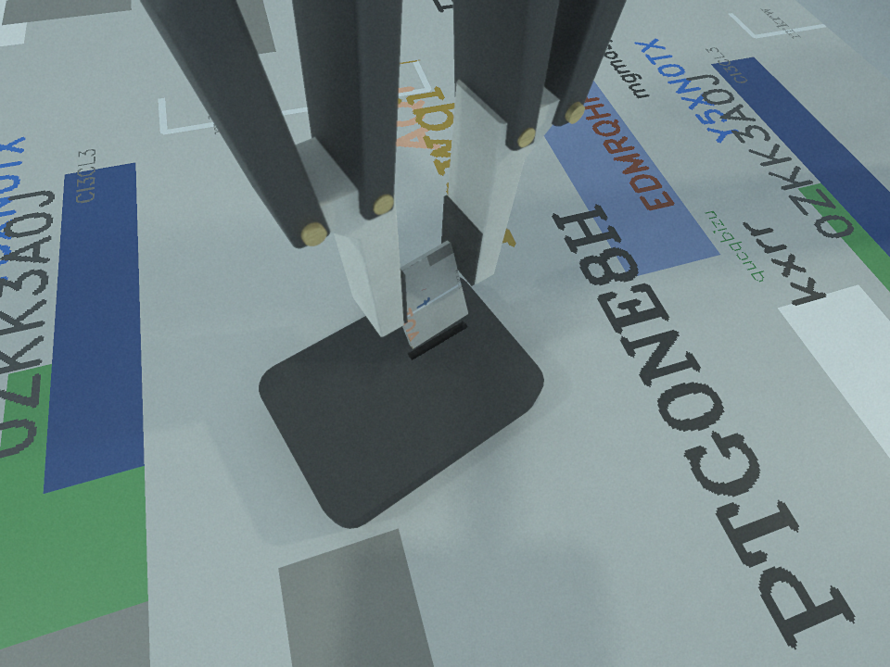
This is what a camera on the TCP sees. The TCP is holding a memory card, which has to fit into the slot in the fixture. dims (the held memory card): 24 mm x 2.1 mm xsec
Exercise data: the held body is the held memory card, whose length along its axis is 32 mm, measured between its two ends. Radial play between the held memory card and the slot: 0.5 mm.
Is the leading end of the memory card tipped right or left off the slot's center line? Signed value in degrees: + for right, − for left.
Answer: 15
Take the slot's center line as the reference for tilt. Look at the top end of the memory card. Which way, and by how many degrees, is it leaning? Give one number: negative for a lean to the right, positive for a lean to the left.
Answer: +15°
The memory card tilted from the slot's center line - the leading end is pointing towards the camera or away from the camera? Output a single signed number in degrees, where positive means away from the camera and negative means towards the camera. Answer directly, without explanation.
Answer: -14
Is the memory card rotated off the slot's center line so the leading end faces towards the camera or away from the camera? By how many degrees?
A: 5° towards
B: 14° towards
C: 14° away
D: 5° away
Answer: B
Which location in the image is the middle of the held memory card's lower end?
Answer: (439, 329)
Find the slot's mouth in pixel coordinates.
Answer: (438, 339)
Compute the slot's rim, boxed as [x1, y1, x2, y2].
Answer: [407, 320, 468, 360]
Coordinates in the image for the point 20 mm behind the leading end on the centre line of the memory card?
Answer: (426, 288)
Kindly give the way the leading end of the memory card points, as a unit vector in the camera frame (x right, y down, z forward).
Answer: [0.21, 0.67, 0.71]
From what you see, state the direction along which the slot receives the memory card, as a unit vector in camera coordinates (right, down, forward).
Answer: [-0.04, 0.48, 0.88]
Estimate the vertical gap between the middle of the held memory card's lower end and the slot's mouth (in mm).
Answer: 7.3
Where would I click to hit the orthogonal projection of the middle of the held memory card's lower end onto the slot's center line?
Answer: (438, 330)
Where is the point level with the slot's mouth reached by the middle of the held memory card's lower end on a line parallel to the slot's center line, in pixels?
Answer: (439, 339)
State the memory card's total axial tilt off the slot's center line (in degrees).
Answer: 20
